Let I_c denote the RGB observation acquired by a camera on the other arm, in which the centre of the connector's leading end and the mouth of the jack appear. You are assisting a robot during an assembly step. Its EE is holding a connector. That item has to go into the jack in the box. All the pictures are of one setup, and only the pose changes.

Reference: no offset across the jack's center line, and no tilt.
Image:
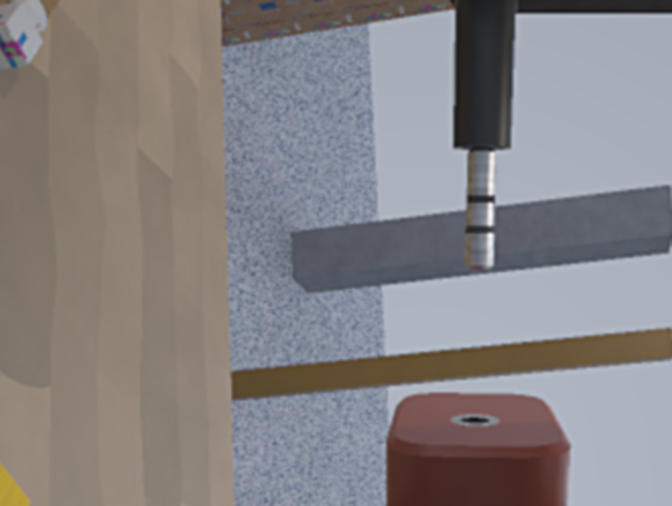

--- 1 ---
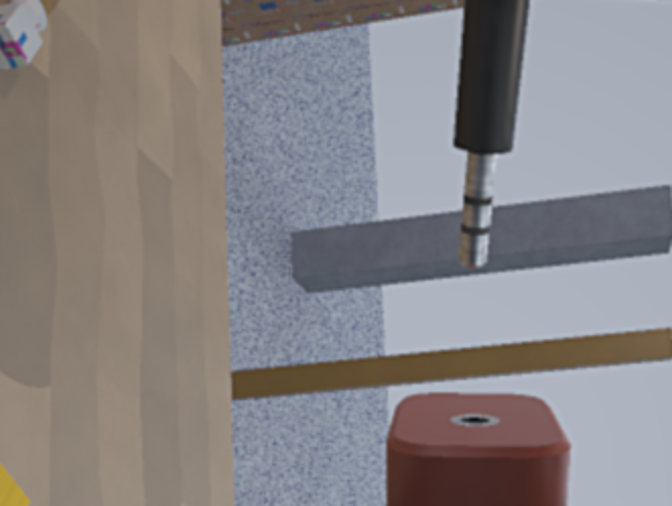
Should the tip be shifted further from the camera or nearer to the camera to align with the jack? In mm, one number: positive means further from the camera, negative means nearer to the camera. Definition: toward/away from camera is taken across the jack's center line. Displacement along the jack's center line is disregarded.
-1
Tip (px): (471, 264)
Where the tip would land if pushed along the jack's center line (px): (467, 419)

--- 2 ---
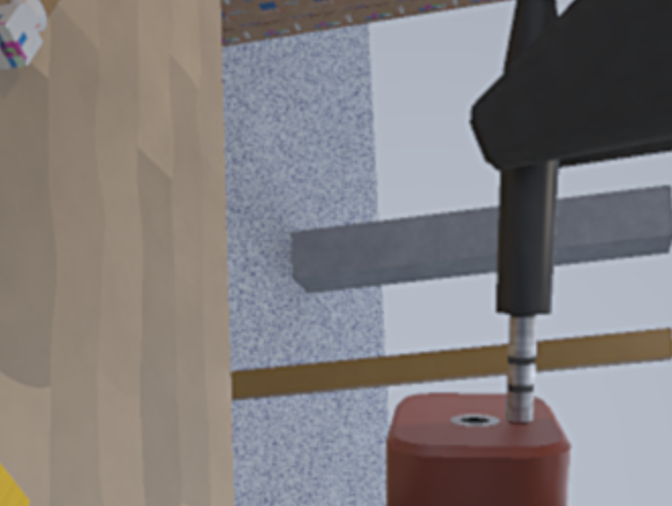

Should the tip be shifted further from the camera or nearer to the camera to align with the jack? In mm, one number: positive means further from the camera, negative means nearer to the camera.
+1
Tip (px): (518, 422)
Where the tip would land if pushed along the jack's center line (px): (518, 423)

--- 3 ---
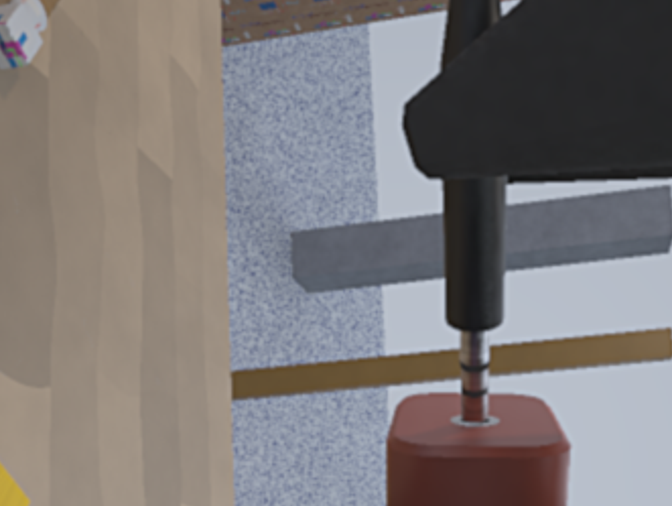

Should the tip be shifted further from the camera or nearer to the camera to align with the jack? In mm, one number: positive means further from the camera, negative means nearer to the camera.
+2
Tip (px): (474, 418)
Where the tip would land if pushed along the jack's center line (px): (474, 423)

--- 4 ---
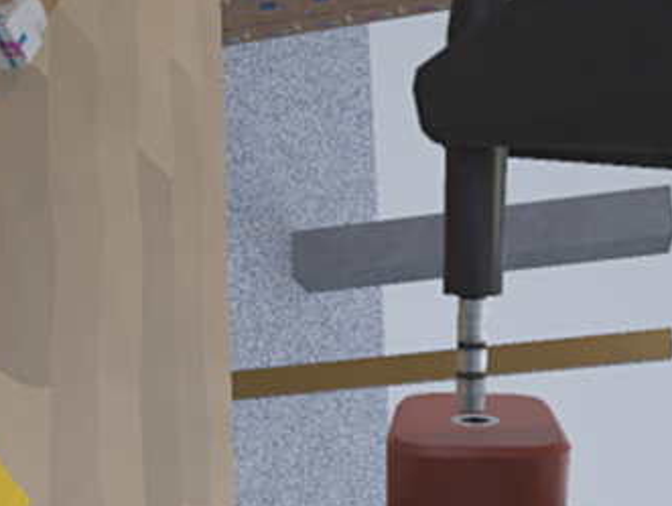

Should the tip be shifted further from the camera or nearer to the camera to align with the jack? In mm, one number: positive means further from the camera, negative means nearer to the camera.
+8
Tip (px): (469, 412)
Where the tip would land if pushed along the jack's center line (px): (469, 434)
